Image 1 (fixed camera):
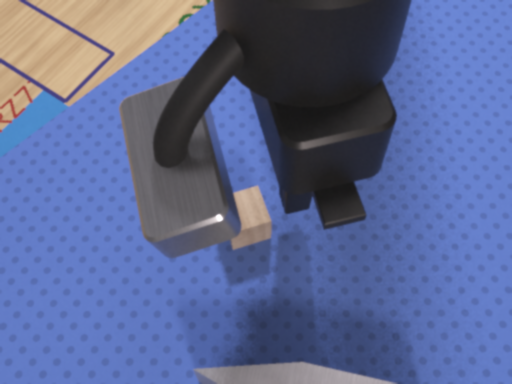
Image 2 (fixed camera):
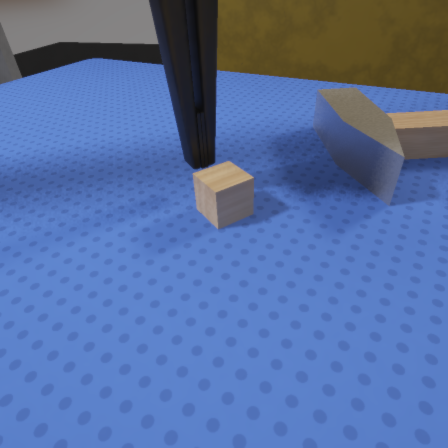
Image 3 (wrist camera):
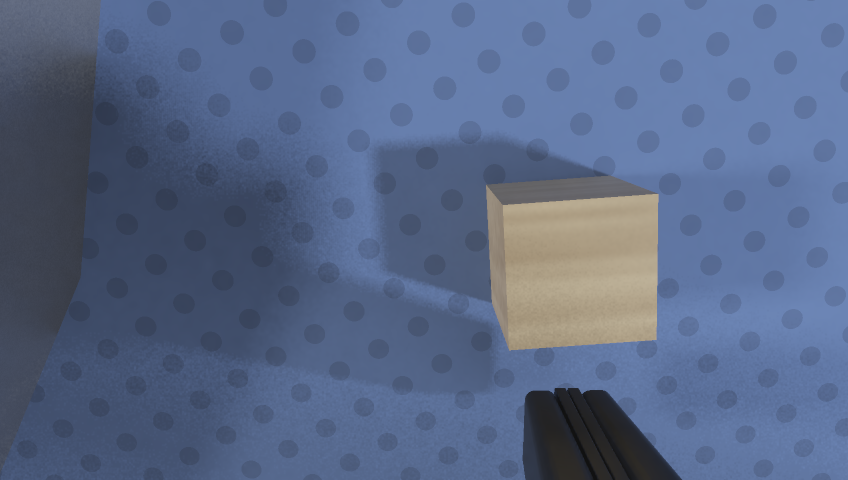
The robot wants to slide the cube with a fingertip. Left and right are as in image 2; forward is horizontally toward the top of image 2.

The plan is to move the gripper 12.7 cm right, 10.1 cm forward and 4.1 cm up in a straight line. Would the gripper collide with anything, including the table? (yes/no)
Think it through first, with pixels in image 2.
Path of the gripper's tip: (200, 163) to (365, 47)
Height above the table: 1.9 cm to 6.0 cm
Nothing is in the way.
Answer: no
